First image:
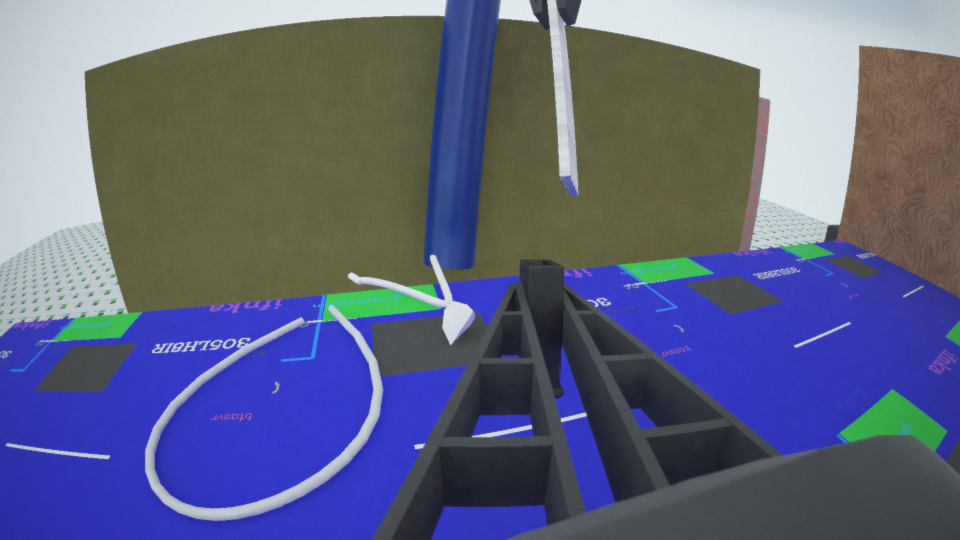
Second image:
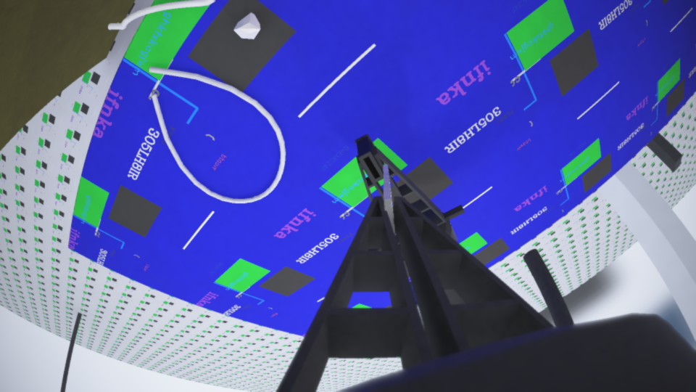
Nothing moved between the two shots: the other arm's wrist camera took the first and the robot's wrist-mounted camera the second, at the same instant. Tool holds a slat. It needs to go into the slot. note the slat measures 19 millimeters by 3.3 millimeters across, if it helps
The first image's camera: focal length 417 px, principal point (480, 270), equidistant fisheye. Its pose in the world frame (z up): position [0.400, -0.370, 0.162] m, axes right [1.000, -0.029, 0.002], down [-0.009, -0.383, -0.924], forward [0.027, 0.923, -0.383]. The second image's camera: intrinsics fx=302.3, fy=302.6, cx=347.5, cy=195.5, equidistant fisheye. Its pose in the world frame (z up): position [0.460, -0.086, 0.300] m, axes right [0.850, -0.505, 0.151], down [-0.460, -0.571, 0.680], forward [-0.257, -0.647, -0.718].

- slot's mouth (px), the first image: (540, 262)
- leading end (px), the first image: (569, 186)
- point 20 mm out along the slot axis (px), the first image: (540, 202)
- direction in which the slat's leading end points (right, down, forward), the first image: [-0.02, 0.99, -0.17]
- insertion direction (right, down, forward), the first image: [0.00, 1.00, 0.10]
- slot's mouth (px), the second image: (371, 167)
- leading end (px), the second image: (387, 177)
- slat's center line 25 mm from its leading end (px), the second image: (387, 184)
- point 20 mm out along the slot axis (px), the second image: (373, 178)
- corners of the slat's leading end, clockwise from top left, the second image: (383, 164), (387, 164), (390, 189), (386, 190)
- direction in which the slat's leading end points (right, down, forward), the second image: [0.11, -0.25, 0.96]
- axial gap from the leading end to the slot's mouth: 26 mm
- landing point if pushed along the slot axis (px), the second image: (383, 163)
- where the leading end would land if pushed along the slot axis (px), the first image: (569, 262)
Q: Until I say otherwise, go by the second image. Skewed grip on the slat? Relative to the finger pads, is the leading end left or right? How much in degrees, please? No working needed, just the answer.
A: 6° right
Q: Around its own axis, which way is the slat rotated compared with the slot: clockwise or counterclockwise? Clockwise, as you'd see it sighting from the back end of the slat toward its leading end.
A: clockwise
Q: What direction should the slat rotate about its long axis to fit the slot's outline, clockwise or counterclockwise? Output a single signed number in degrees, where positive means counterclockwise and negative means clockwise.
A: 21
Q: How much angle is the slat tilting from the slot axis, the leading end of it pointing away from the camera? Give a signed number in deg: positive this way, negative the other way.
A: 15
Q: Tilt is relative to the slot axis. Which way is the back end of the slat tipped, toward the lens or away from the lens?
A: Toward the lens
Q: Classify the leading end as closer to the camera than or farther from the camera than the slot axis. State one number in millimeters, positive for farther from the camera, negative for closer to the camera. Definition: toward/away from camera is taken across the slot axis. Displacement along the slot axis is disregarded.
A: -1
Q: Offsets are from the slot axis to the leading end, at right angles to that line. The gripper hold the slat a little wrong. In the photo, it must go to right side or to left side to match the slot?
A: Left side
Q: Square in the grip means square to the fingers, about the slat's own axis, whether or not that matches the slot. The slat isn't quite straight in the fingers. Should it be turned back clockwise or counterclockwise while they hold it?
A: It should be turned back clockwise, 9 degrees.
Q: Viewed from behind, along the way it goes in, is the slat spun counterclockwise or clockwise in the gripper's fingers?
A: counterclockwise
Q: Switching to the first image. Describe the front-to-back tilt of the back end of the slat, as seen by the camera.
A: Leaning away from the camera
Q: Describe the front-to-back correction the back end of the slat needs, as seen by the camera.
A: Leaning toward the camera
